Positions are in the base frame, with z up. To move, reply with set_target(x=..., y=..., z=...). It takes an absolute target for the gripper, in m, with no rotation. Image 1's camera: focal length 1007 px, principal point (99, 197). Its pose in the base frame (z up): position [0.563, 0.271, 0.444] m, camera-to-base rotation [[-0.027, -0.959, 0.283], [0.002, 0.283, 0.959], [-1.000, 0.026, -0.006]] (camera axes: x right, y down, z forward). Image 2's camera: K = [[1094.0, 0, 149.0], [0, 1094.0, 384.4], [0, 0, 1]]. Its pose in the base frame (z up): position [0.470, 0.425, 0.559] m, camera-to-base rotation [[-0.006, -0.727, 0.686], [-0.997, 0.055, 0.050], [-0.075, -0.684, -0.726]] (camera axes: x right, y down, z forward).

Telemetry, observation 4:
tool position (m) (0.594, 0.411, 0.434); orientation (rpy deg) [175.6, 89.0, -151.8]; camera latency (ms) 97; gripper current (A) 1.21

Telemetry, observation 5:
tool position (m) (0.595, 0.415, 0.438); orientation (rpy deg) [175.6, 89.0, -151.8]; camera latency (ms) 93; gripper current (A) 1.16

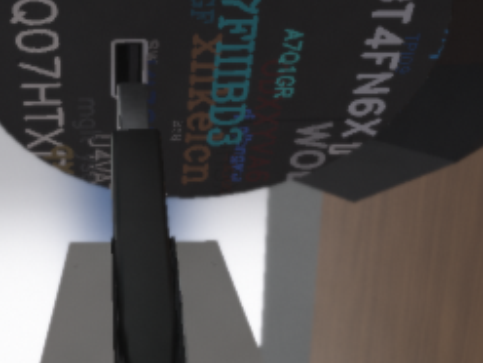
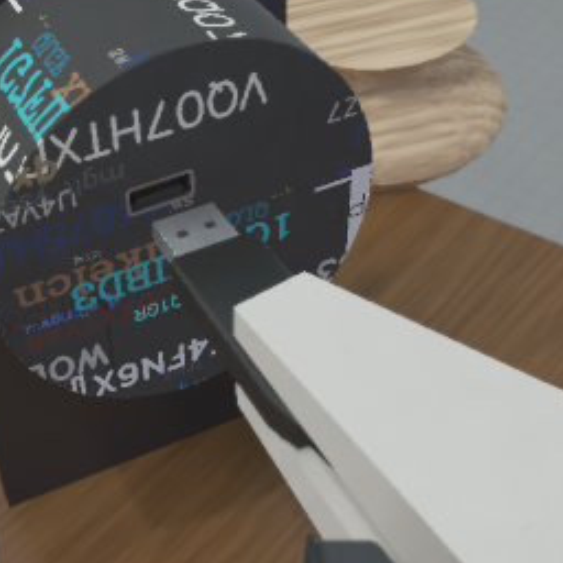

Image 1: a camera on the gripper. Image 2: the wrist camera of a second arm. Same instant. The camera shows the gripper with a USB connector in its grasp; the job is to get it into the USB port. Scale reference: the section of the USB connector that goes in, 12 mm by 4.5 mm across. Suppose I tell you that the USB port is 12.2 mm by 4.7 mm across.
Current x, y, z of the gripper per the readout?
(0.595, 0.415, 0.438)

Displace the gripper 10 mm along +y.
set_target(x=0.595, y=0.425, z=0.438)

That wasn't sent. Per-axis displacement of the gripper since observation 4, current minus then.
(0.001, 0.004, 0.004)

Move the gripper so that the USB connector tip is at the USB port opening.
set_target(x=0.604, y=0.419, z=0.438)
